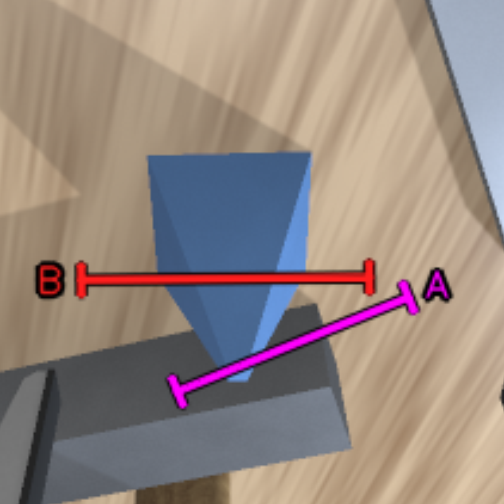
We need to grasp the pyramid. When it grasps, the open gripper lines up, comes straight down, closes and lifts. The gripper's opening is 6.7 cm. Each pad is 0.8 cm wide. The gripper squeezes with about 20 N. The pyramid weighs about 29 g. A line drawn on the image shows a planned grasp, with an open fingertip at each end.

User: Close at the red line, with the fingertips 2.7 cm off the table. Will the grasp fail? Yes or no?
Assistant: No
